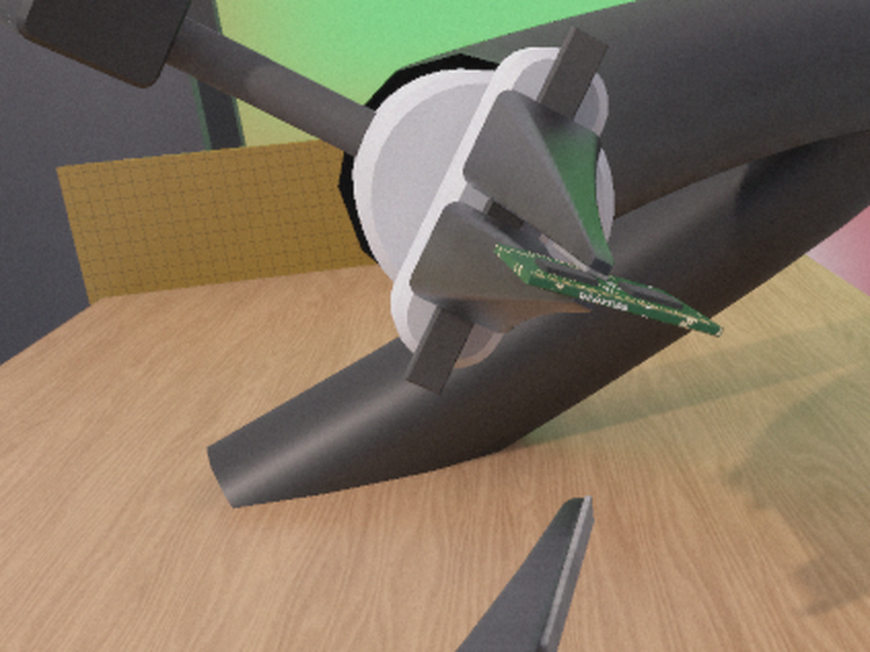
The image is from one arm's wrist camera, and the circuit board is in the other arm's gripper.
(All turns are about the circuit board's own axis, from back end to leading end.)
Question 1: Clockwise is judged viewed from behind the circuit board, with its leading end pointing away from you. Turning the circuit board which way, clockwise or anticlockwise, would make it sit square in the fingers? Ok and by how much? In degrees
Anticlockwise, 10°
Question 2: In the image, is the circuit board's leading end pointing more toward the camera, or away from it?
Toward
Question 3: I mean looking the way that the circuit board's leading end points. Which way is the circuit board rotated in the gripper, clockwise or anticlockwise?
Clockwise
